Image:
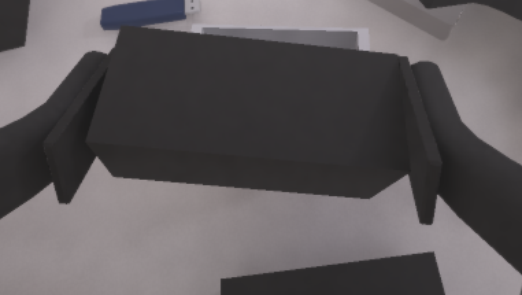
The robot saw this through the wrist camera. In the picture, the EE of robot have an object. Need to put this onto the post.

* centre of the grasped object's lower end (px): (248, 136)
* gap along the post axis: 6.0 mm
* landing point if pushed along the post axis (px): (250, 143)
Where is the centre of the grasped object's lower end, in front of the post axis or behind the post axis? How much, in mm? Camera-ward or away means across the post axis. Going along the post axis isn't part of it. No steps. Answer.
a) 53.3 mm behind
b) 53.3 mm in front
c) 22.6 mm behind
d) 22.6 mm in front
d
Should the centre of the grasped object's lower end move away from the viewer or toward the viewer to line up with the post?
away
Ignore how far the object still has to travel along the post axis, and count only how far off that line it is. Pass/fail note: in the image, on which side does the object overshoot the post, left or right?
Left
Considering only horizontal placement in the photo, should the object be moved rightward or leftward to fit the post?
It should be moved rightward.
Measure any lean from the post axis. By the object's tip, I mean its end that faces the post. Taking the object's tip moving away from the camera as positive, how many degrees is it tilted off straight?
3°
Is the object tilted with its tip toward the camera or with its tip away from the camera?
It's tilted 3° with its tip away from the camera.
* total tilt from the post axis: 10 degrees
